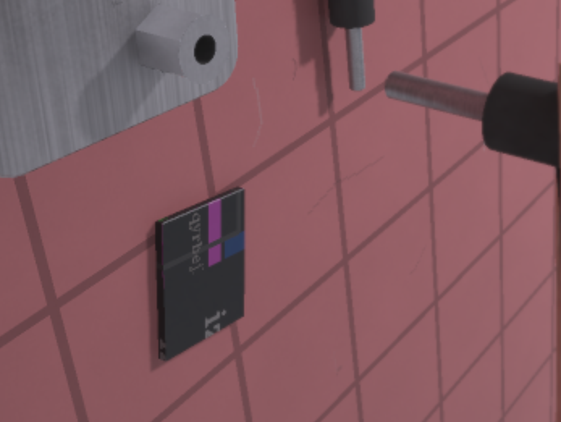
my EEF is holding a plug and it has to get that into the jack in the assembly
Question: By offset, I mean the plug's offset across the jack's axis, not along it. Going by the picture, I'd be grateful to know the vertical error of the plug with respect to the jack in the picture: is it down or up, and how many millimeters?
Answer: Up, 1.7 mm
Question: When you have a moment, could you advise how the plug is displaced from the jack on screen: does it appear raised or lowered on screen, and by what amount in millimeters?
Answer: Raised, 1.7 mm
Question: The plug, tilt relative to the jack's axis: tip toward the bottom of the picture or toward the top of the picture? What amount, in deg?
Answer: 0 degrees
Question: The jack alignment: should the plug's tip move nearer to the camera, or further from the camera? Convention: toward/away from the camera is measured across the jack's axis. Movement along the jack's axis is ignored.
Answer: nearer
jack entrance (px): [204, 49]
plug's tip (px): [389, 83]
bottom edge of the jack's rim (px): [201, 64]
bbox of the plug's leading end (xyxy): [383, 74, 395, 93]
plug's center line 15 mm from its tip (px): [482, 106]
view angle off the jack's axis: 48 degrees
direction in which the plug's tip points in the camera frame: [-0.88, -0.22, 0.43]
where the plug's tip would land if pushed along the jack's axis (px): [235, 45]
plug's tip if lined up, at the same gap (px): [362, 89]
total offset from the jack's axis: 6.5 mm
